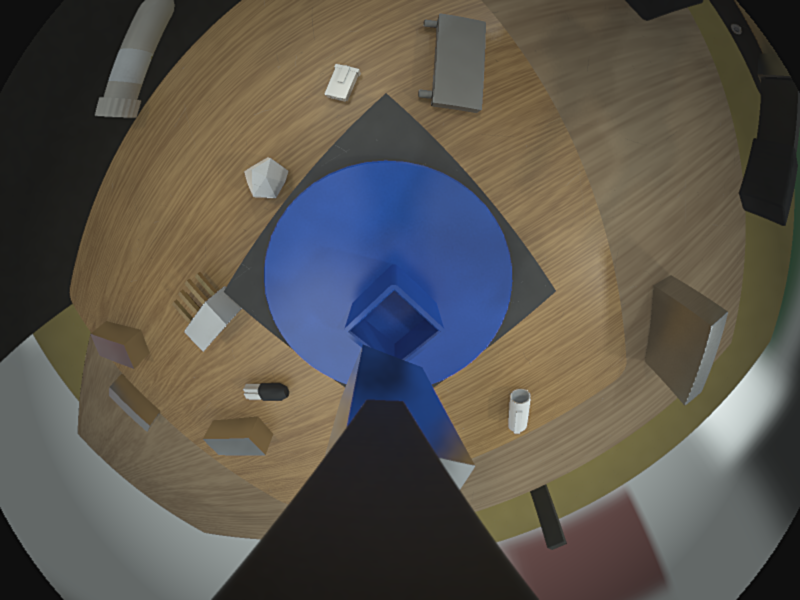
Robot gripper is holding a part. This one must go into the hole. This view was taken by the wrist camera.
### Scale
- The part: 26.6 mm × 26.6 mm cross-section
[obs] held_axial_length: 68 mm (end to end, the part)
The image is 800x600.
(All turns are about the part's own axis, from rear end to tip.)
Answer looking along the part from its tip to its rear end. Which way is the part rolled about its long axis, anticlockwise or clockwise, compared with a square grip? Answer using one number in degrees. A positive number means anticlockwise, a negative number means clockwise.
21
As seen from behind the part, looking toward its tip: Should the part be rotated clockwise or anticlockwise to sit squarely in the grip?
Anticlockwise
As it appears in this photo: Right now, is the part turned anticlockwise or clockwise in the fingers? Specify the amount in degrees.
21° clockwise
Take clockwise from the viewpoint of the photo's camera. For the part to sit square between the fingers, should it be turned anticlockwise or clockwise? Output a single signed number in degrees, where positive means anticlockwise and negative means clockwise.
21
